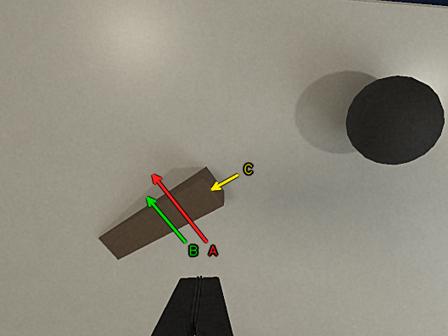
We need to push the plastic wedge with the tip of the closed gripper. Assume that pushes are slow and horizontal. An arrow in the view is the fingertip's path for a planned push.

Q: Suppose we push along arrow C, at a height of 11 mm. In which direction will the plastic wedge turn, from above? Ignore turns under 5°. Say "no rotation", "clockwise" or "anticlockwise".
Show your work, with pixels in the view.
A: The push goes from [237, 175] to [212, 189].
In the view, it goes mostly left.
The center of mass is at [173, 209].
The push's line passes through the center of mass.
Pushing left, through the center of mass, slides it with almost no turn.
Answer: no rotation
